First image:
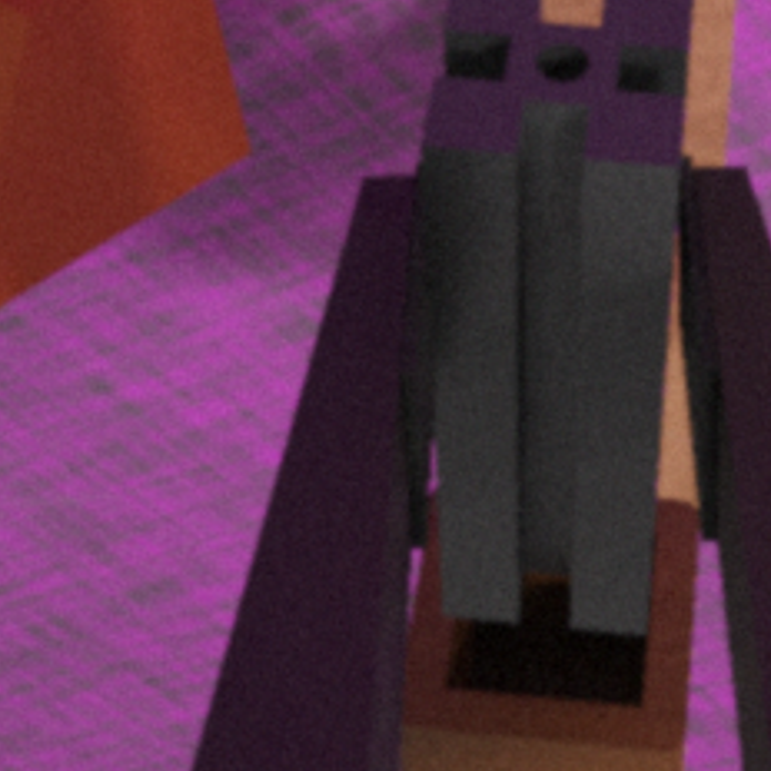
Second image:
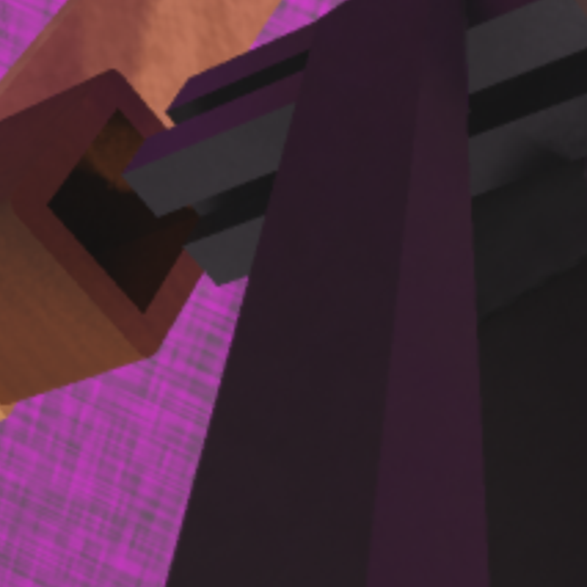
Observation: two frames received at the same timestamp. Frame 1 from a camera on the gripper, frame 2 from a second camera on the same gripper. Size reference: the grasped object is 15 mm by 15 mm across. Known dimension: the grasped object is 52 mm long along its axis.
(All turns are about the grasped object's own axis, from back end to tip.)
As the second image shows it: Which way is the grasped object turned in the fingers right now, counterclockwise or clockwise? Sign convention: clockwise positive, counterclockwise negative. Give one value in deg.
7

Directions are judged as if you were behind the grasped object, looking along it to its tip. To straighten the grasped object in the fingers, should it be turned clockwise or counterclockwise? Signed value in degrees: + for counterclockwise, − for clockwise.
7
